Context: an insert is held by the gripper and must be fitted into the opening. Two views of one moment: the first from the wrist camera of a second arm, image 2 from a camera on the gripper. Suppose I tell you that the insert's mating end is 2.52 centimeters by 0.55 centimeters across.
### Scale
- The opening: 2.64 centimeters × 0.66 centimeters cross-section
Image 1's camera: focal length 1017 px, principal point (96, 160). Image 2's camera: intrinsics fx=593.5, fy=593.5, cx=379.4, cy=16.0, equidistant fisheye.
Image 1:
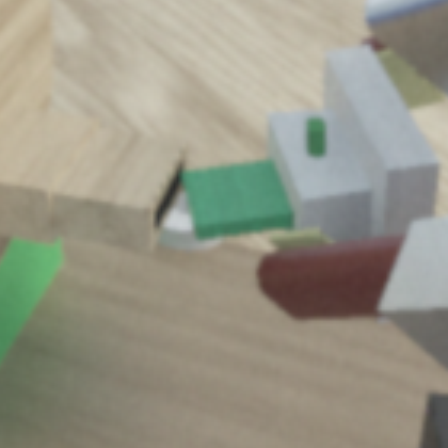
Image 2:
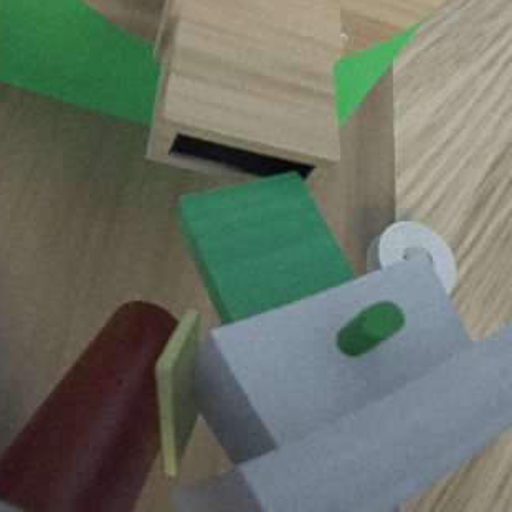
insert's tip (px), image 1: (187, 205)
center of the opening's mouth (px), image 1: (169, 195)
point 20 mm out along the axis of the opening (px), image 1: (240, 206)
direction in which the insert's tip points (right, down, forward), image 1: [-0.99, 0.14, 0.00]
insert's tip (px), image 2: (236, 190)
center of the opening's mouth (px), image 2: (242, 161)
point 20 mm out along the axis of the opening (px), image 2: (240, 257)
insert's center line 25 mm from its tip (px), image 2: (296, 309)
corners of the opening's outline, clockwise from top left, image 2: (179, 135), (312, 166), (299, 183), (170, 154)
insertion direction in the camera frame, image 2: [-0.12, -0.67, 0.73]
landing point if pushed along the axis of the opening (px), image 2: (237, 167)
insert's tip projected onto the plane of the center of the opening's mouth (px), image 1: (169, 202)

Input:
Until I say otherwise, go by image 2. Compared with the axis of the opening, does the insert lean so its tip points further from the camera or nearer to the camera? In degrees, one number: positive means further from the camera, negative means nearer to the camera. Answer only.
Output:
-5

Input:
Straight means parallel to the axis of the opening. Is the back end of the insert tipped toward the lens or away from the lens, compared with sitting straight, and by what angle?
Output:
Away from the lens, 5°

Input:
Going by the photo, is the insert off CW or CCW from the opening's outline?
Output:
It's off 3° CCW.

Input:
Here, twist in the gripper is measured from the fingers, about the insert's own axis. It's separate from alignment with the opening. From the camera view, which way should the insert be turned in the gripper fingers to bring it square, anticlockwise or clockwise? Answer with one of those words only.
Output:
anticlockwise

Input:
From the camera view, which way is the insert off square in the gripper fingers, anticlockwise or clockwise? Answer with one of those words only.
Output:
clockwise

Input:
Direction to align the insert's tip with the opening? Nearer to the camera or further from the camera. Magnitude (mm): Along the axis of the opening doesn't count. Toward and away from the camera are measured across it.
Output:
nearer, 2.2 mm

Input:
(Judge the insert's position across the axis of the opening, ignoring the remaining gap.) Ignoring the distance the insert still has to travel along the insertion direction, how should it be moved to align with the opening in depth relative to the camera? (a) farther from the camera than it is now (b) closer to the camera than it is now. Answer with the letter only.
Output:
b
